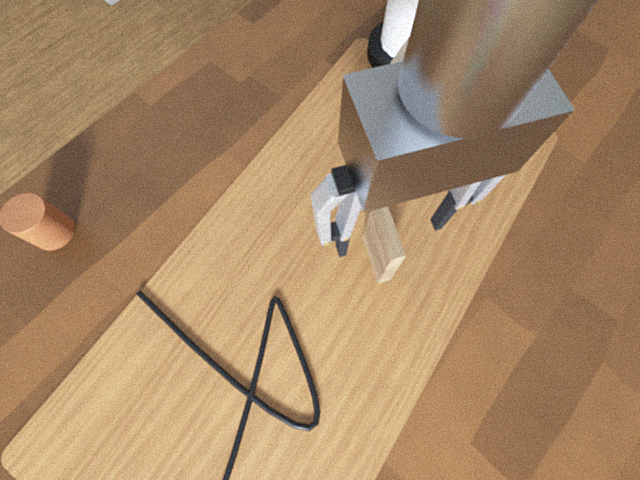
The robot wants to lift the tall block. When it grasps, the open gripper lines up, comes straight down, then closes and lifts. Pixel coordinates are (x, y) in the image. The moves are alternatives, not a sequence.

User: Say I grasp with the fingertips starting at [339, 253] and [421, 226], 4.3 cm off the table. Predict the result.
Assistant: It's held firmly, and lifts cleanly.

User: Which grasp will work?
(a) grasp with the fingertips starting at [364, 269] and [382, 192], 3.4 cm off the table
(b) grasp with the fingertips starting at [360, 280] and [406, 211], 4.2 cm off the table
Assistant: (b)

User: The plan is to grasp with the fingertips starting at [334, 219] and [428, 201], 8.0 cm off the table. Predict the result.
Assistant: The fingers miss it, and close on air.

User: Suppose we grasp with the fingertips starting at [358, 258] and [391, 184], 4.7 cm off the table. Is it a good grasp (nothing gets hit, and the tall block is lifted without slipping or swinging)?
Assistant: No

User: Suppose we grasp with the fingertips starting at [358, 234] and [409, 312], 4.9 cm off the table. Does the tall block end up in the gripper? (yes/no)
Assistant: no

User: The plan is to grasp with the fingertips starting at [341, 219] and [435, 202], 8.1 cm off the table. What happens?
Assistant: The fingers miss it, and close on air.
